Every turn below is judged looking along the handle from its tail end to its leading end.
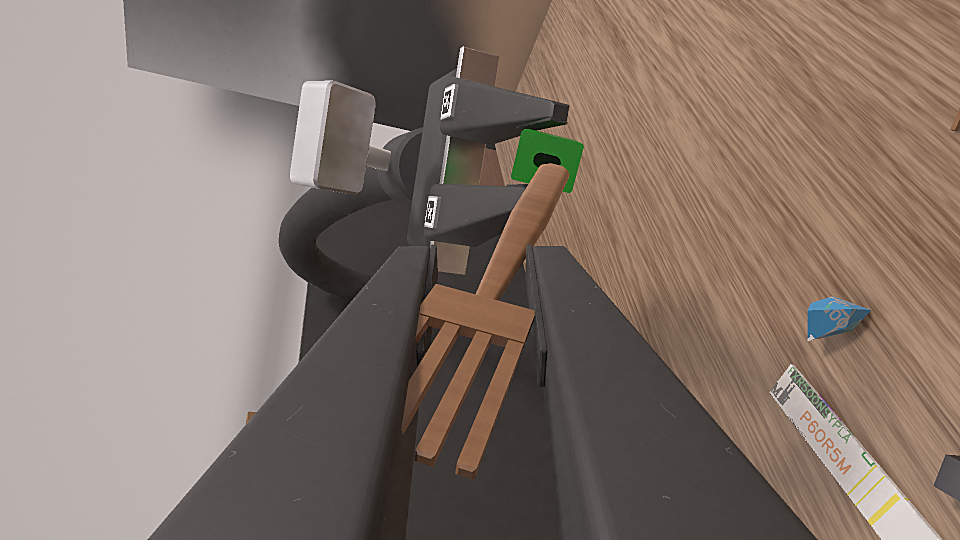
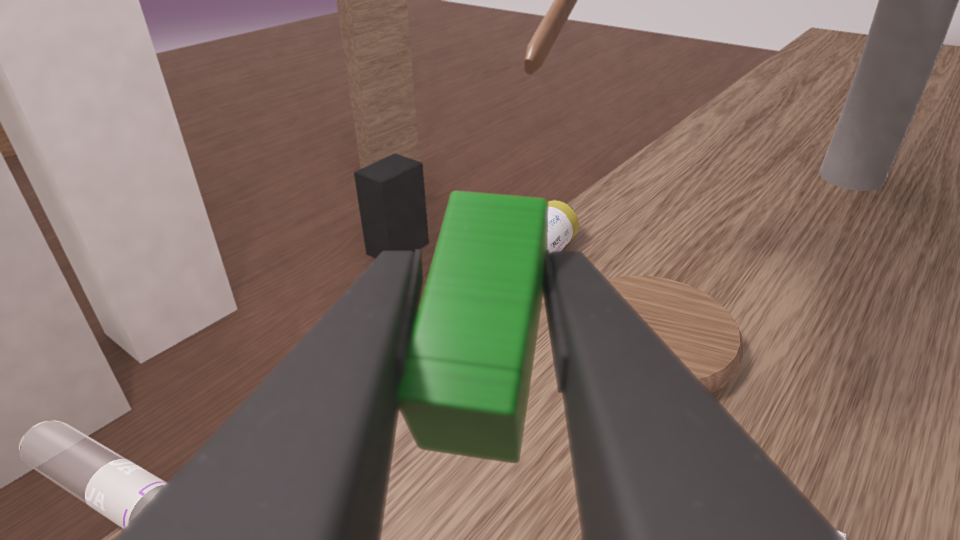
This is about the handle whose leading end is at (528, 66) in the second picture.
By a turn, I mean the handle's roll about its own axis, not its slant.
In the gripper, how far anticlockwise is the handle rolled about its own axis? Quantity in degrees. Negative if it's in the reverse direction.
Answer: -8.4
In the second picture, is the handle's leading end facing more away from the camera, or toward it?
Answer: toward
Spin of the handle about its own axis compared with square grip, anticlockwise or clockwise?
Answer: clockwise
